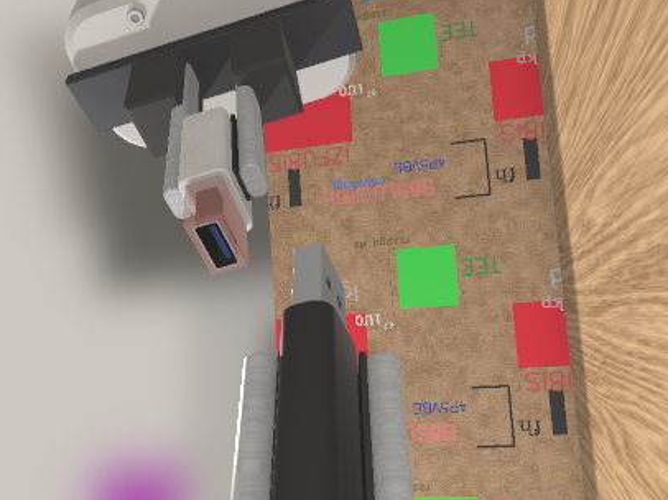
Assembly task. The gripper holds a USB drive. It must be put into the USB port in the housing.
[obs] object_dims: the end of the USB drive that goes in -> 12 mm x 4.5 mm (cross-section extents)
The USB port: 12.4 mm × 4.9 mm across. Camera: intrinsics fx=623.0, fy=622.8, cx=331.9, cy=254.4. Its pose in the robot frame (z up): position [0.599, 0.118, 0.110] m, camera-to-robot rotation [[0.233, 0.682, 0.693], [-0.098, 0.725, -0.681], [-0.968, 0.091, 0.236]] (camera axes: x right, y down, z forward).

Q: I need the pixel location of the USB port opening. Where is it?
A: (216, 245)

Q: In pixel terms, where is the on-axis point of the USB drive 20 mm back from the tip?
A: (320, 377)

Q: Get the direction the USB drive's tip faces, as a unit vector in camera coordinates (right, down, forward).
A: [-0.01, -0.73, 0.68]

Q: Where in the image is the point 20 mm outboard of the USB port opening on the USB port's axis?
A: (216, 317)

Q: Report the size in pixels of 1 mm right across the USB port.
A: 4.8

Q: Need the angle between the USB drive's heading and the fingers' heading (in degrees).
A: 0°

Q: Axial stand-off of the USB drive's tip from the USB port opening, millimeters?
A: 28.7 mm

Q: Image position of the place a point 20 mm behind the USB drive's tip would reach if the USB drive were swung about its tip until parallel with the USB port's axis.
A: (337, 371)

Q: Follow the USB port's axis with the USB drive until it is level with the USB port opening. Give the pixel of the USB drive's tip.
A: (302, 164)

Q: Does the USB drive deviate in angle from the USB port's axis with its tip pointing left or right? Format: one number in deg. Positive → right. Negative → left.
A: 7

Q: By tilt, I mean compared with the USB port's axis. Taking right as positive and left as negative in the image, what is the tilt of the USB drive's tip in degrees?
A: 7°

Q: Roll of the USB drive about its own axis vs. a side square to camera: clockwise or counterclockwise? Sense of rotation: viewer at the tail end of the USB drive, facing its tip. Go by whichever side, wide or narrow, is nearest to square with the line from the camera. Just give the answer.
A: counterclockwise

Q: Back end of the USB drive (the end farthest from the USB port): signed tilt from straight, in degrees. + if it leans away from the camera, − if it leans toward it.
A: 4°

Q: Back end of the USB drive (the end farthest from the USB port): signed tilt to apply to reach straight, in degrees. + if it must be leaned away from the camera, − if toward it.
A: -4°

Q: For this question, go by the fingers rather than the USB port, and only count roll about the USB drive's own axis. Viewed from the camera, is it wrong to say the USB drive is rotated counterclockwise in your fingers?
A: No

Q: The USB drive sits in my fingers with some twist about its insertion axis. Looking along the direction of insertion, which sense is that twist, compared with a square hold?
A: Counterclockwise

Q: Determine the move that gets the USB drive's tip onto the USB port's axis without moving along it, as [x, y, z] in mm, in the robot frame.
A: [14.2, 5.4, 22.1]

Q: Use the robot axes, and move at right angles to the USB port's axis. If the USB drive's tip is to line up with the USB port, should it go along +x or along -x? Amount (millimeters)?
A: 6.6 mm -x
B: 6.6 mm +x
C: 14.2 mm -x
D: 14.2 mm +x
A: D

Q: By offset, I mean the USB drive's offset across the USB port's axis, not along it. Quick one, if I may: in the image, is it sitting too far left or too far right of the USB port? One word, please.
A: right

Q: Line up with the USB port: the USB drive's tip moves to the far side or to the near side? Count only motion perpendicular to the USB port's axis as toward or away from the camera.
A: far side

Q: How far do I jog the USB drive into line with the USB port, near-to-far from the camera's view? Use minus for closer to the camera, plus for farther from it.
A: +19.5 mm

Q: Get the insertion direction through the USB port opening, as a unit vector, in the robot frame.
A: [0.00, -0.97, 0.24]
